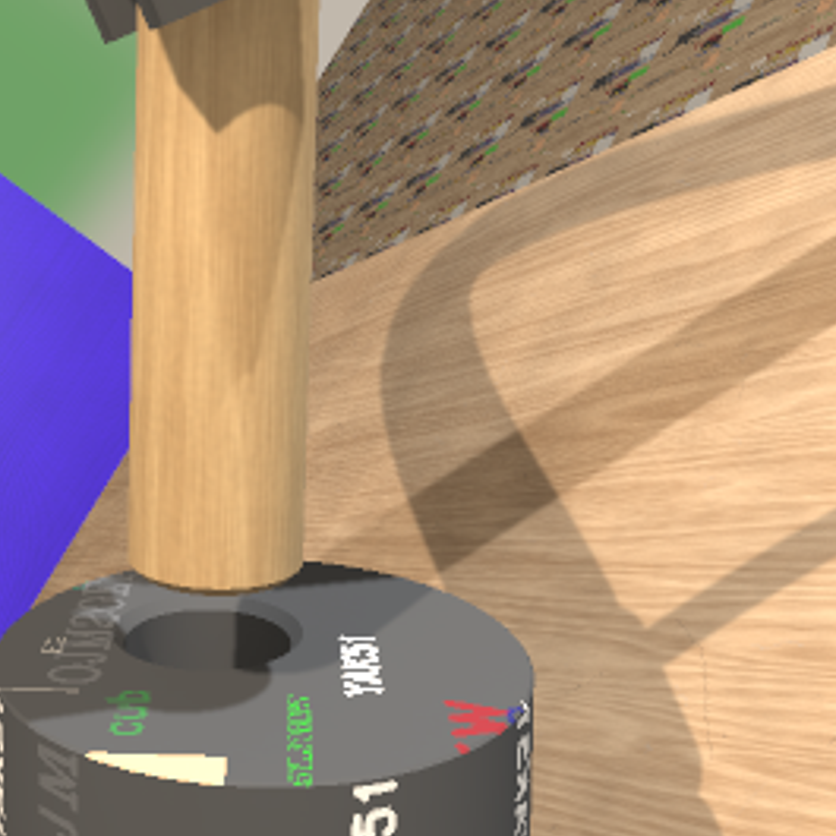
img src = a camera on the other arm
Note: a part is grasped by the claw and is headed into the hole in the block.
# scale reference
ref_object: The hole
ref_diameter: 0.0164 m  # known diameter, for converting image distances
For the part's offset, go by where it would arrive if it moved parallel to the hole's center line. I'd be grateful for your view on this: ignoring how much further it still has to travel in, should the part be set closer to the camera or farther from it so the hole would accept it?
farther
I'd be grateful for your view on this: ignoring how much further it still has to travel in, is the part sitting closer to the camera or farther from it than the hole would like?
closer
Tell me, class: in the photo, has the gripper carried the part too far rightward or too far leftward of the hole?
It has carried it too far rightward.
